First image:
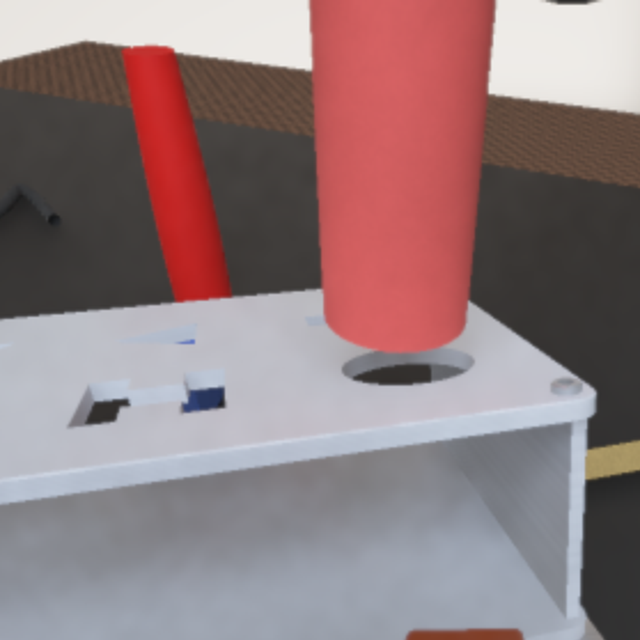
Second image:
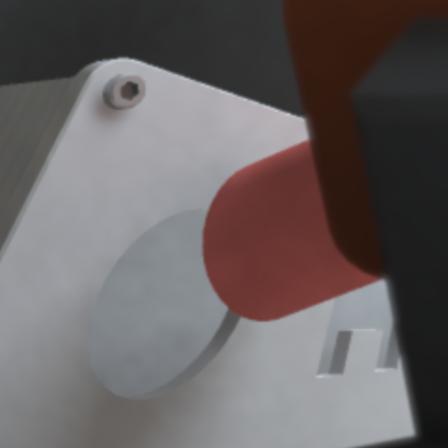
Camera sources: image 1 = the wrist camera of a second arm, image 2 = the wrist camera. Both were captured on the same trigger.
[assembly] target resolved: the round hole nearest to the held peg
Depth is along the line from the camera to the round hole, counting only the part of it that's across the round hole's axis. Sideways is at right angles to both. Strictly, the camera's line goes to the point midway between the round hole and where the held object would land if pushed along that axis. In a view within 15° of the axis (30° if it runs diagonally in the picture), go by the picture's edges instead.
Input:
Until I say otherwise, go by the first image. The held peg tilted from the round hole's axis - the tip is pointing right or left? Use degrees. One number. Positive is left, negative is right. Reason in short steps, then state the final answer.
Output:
Tip at (395, 315)
30 mm back along its center line: (399, 143)
If it were straight, that would be at (380, 135)
The difference has a component of 18.8 px right
At about 6.05 px/mm, that's 18.8 / 6.05 = 3.1 mm
Its back end leans asin(3.1 / 30) = 6° that way, so its tip points left
Answer: 6

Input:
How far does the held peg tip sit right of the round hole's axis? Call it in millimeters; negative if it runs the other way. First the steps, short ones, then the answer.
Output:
Tip at (395, 315), round hole at (408, 364)
Gap along the axis ≈ 12.3 mm
Pushed straight in, it lands at (401, 379)
Its miss has a component of 8.1 px left
Scale that way ≈ 4.91 px/mm
Offset = 8.1 / 4.91 = 1.6 mm
Answer: -1.6

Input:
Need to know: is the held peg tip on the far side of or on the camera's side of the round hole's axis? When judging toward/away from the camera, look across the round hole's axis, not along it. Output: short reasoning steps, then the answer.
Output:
The first image: tip at (395, 315), round hole at (408, 364)
The second image: tip at (272, 236), round hole at (180, 297)
Let g be the gap along the axis, d the offset away from the first image's camera, and s the offset to the right in the first image
s ≈ -1.7 mm
In the first image it looks 9.1 mm out along the axis: 0.96 g + 0.28 d = 9.1
In the second image it looks -9.5 mm across the axis (down is positive): 0.98 d - 0.2 s = -9.5
Solving: g = 12.4 mm, d = -10.0 mm
Answer: camera's side

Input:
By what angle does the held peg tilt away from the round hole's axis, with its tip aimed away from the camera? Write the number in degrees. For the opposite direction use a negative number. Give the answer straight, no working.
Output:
15
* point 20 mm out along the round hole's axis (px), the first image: (400, 263)
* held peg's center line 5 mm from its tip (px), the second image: (295, 227)
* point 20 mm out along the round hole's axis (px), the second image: (274, 297)
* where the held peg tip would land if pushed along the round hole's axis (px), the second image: (218, 237)
